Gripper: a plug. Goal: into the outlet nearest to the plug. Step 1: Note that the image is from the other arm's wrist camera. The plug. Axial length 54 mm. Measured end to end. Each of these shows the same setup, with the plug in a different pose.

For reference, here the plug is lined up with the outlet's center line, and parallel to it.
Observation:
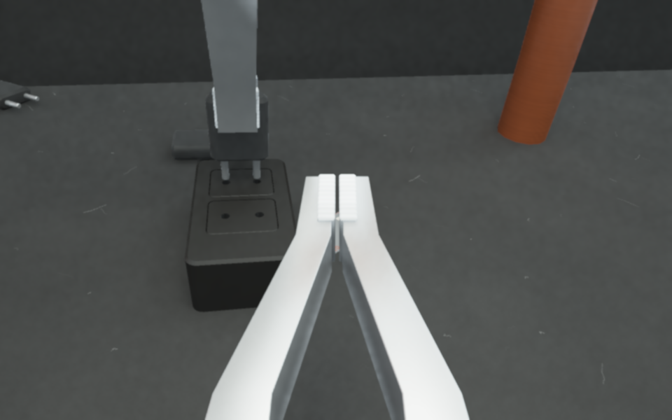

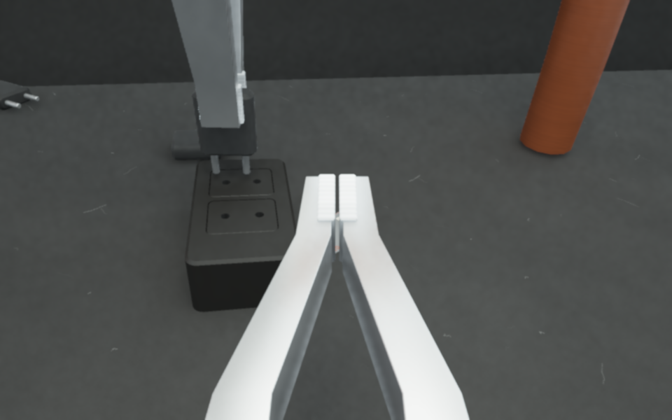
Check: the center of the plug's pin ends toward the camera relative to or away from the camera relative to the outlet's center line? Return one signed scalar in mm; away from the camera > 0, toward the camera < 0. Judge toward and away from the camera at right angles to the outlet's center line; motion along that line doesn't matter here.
7.6
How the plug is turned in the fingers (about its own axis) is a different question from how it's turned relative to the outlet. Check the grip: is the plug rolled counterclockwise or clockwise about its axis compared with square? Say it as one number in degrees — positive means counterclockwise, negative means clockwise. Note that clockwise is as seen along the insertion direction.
0
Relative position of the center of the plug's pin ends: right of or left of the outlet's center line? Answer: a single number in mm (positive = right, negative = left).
-5.8
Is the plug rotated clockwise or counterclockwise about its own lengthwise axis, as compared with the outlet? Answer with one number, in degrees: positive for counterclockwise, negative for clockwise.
-7
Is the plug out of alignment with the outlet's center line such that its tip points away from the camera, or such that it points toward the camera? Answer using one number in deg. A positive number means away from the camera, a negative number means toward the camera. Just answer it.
0
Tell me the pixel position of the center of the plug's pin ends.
(231, 172)
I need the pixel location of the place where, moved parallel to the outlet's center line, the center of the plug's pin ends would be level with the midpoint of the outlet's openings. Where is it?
(231, 175)
